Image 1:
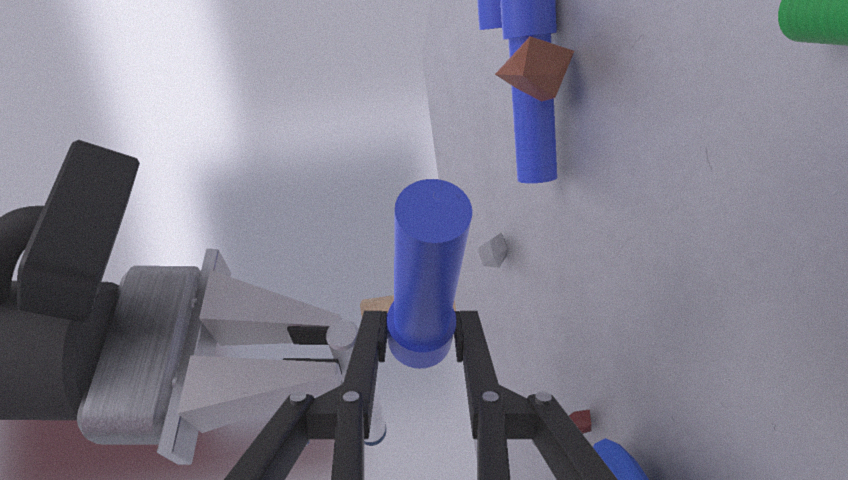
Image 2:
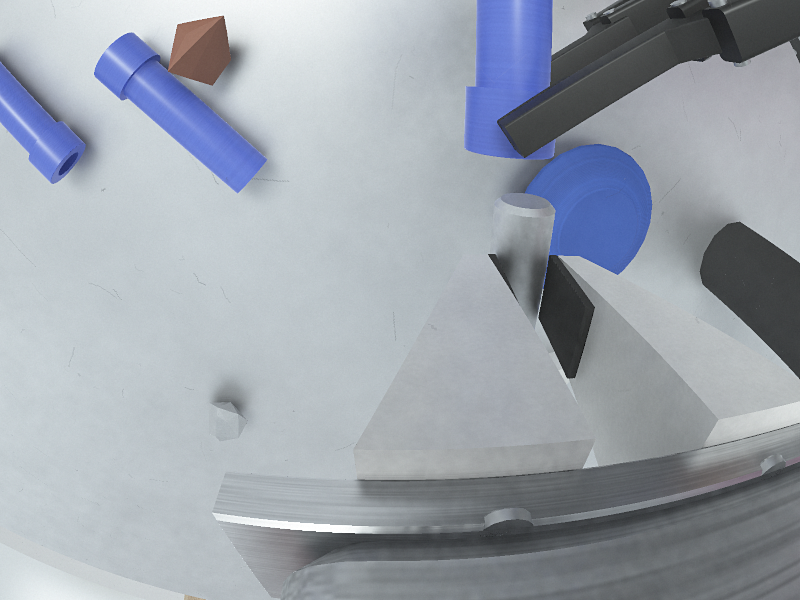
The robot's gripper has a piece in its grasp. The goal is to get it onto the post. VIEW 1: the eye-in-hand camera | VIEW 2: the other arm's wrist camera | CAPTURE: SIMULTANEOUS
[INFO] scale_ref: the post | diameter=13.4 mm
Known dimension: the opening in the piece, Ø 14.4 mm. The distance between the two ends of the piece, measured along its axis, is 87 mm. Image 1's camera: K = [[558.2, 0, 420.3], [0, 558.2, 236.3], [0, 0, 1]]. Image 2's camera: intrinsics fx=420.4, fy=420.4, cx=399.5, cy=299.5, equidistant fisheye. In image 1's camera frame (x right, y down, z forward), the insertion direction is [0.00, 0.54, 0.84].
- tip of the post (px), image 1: (342, 333)
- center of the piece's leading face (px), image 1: (419, 337)
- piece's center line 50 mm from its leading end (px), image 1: (426, 277)
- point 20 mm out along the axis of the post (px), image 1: (336, 312)
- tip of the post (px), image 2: (525, 200)
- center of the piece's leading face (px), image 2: (508, 151)
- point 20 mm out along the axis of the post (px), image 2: (533, 107)
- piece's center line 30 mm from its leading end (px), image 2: (513, 44)
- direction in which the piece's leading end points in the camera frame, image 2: [0.00, 0.87, 0.49]
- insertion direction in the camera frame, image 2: [0.01, 0.85, 0.53]
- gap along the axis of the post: 4.4 mm
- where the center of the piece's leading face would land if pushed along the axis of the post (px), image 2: (507, 166)
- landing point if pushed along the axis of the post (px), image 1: (419, 341)

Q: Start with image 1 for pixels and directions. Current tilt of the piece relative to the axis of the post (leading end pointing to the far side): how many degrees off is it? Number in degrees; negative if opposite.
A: +0.7

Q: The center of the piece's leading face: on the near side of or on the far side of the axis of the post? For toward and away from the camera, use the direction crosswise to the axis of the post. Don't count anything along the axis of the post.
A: near side

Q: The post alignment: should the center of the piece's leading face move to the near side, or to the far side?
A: far side

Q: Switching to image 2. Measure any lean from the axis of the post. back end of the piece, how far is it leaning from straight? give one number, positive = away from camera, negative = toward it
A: +2.4°

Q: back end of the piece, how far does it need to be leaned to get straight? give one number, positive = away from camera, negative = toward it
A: -2.4°
